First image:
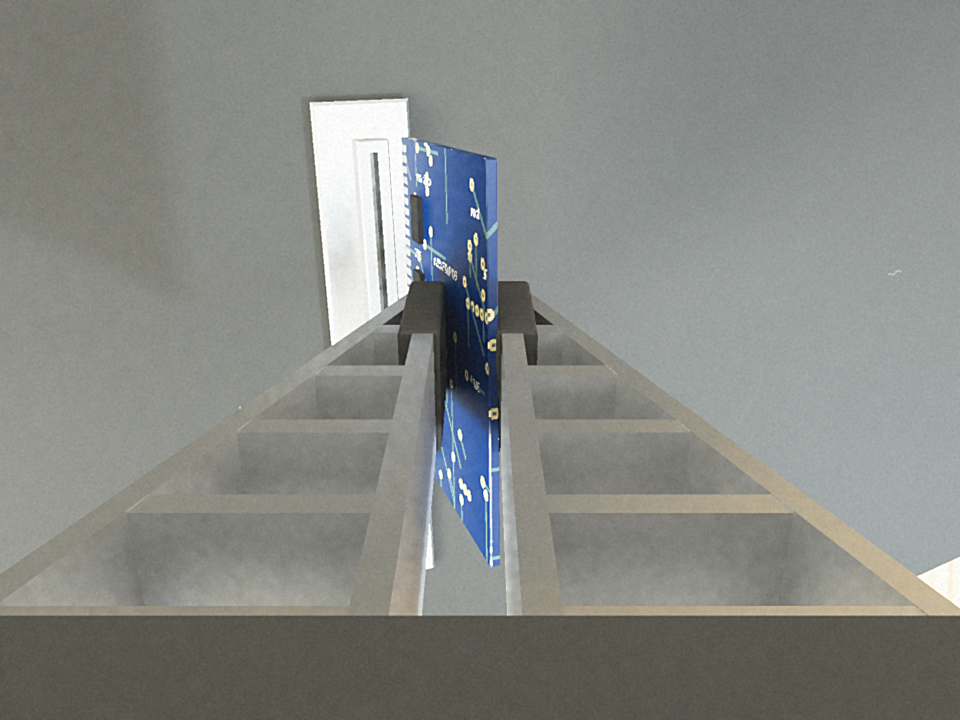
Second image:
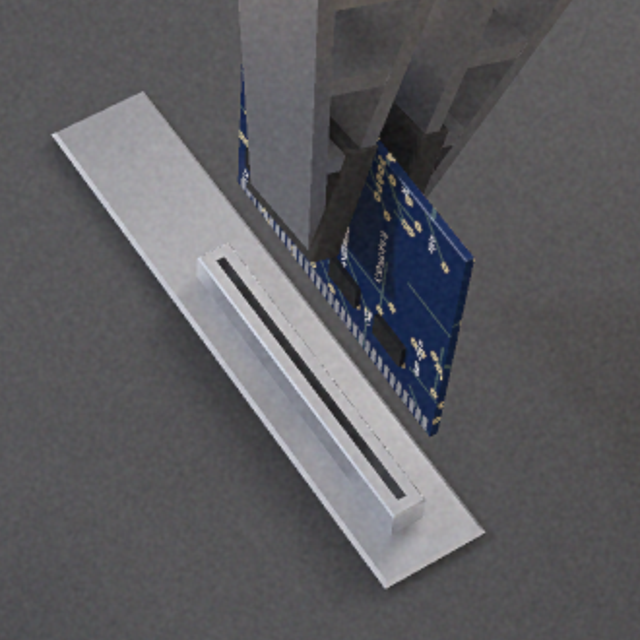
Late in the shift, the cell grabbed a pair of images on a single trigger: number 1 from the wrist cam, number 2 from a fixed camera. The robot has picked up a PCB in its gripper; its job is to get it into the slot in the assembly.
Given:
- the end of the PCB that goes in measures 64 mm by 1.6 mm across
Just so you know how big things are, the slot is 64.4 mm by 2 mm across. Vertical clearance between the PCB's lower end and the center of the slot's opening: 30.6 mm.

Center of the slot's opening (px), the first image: [383, 289]
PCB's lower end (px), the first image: [411, 297]
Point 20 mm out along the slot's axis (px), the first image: [402, 310]
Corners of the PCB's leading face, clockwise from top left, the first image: [401, 142], [409, 142], [420, 436], [413, 437]
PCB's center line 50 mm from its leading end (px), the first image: [489, 374]
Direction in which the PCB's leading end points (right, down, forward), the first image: [-0.31, -0.28, 0.91]
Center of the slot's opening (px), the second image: [307, 373]
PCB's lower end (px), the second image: [333, 303]
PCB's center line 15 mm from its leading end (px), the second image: [339, 254]
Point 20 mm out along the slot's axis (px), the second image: [313, 316]
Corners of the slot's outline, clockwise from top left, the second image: [217, 263], [226, 258], [404, 492], [395, 497]
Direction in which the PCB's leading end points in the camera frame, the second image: [0.02, 0.50, 0.86]
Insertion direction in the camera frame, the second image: [0.02, 0.50, 0.86]
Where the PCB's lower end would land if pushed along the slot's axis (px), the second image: [323, 393]
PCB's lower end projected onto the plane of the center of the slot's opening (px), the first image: [381, 268]

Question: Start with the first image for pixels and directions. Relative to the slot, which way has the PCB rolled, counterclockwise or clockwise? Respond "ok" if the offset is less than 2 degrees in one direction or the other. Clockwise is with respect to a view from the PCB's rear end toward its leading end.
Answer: ok

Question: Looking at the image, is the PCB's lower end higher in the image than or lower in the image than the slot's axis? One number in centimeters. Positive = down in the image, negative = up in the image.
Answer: -0.53

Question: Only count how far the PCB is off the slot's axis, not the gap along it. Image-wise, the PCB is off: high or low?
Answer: High
